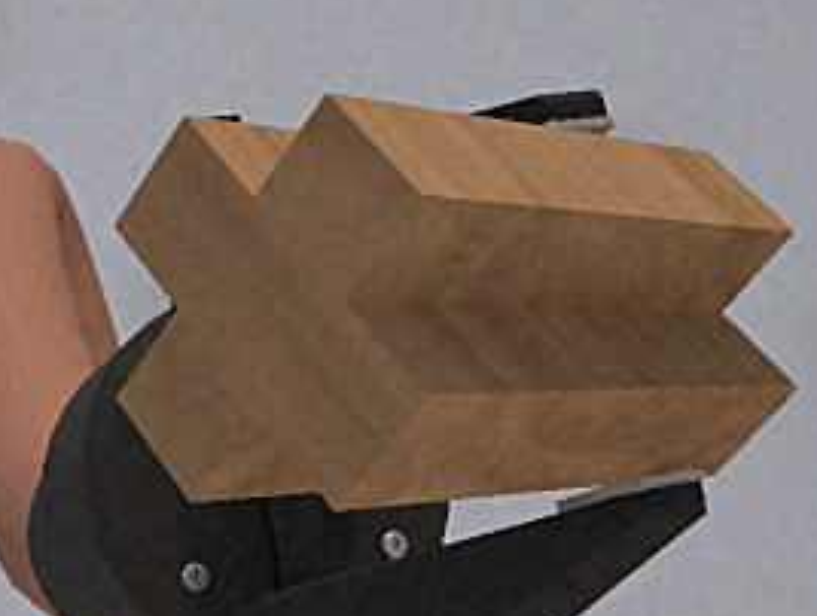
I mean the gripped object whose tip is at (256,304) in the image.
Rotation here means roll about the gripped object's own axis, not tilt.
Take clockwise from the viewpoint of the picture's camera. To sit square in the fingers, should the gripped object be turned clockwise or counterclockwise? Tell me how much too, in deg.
clockwise, 31.0°
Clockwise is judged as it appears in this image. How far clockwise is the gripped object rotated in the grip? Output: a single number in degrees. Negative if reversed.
-31.0
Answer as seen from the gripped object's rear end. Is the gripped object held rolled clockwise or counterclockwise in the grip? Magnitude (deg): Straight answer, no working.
clockwise, 31.0°
